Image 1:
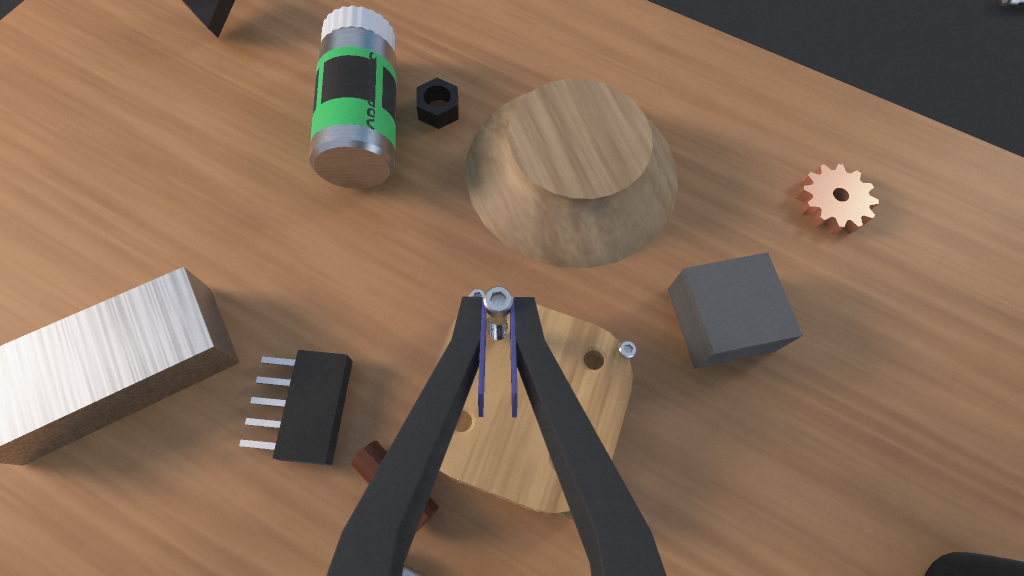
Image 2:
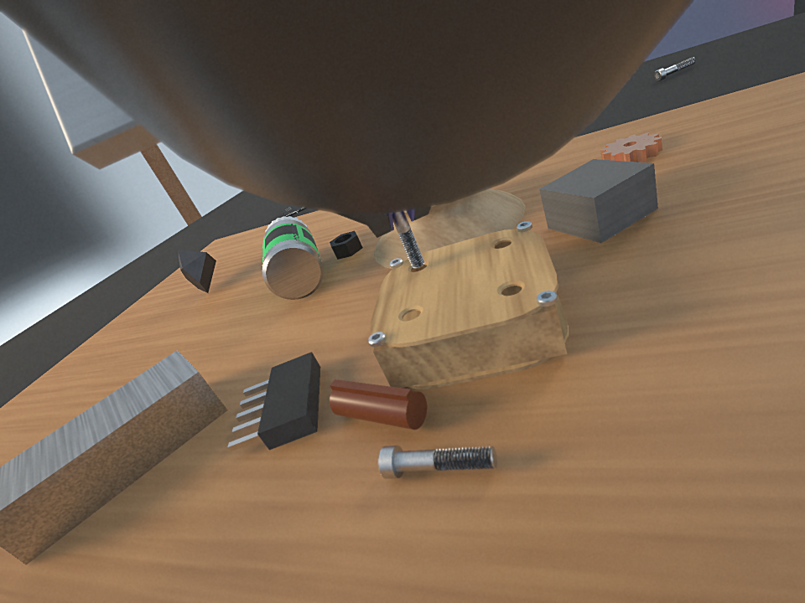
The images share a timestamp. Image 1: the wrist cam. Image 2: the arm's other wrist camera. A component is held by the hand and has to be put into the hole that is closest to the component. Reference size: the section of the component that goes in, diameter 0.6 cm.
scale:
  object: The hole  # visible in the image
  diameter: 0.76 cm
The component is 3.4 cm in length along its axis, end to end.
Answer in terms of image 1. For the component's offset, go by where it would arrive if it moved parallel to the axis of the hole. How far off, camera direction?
3.8 mm too close to the camera.
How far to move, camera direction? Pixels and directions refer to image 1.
3.8 mm away from the camera.
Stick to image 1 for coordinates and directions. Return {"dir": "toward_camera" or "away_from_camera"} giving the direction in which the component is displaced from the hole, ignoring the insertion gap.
{"dir": "toward_camera"}
